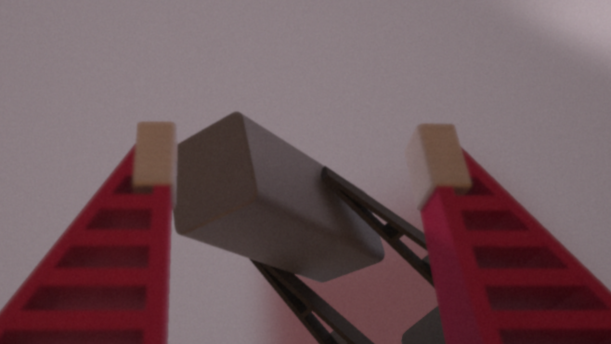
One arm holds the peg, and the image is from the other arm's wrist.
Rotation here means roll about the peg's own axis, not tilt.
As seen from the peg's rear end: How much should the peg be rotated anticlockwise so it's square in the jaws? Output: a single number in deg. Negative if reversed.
-20
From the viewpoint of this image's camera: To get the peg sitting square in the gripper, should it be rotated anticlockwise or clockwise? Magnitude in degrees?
20 degrees anticlockwise
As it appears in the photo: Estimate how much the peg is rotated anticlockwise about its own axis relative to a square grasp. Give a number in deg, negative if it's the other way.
-20
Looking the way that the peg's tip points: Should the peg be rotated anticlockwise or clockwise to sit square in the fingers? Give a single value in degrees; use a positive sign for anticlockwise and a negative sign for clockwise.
-20
